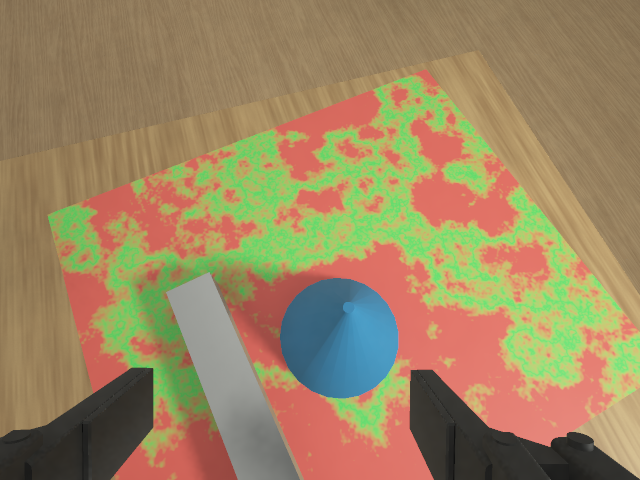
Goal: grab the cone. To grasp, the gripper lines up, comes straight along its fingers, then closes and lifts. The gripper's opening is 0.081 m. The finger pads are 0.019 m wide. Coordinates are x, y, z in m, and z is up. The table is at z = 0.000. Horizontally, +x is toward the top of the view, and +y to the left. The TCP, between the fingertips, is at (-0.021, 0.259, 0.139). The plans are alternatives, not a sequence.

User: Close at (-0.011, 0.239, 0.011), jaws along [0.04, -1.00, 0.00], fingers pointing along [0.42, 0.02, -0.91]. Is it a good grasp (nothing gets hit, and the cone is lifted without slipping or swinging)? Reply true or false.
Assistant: false

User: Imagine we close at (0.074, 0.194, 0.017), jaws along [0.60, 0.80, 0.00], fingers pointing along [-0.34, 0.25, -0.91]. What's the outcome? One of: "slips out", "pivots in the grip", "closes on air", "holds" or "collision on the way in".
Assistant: closes on air

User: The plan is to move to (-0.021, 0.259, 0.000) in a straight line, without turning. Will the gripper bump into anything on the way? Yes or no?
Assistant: Yes

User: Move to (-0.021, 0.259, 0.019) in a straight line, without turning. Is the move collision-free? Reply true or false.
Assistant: false
